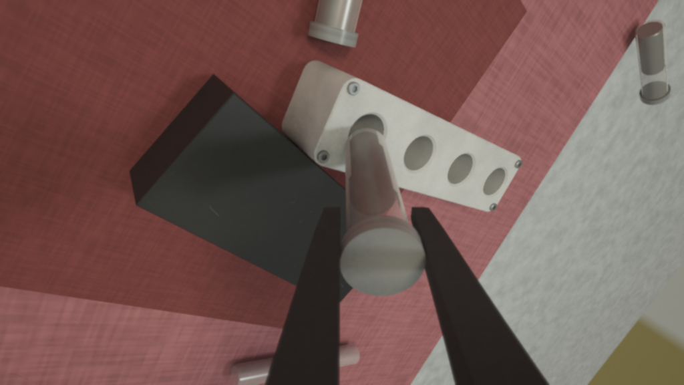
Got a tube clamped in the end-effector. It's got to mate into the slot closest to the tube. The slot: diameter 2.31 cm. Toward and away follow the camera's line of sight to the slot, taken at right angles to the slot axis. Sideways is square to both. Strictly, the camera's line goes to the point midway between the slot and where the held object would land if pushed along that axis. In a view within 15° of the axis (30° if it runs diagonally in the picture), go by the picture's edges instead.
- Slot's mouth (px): (368, 135)
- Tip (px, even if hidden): (365, 147)
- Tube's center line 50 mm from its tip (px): (372, 190)
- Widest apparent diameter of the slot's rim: 42 px
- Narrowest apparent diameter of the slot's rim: 32 px
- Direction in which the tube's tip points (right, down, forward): [0.00, -0.47, 0.88]
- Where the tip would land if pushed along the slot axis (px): (359, 143)
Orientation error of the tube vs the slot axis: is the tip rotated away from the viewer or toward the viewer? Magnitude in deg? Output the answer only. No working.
Away, 25.4 deg
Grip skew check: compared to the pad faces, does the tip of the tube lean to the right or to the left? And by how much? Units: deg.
0.0 deg
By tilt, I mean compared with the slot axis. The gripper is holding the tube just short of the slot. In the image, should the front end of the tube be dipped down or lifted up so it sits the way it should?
down
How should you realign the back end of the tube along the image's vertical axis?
Tilt it up
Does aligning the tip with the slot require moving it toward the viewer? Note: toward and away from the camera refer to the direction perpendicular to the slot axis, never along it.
No
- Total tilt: 29.4 deg
